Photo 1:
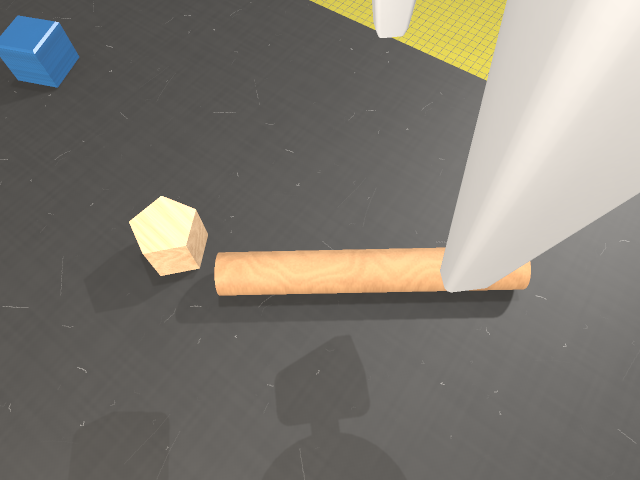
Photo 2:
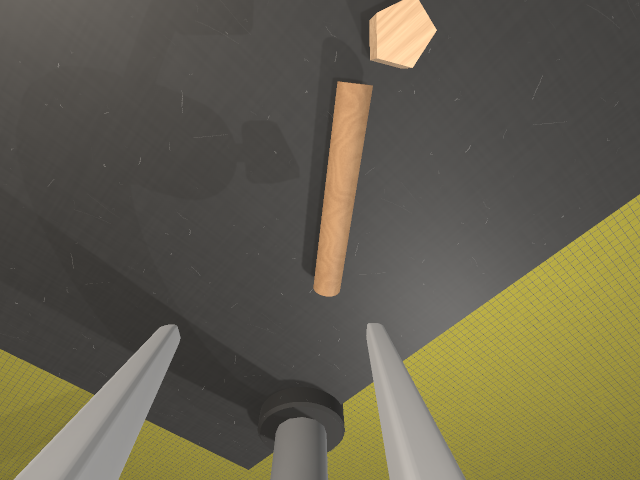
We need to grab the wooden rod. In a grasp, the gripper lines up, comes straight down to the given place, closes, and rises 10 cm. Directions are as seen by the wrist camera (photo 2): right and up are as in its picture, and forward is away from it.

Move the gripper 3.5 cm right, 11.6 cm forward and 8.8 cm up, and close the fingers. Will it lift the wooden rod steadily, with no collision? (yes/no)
yes

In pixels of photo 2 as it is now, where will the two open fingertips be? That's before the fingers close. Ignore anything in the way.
[303, 156] and [394, 155]

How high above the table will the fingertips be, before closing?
0.6 cm
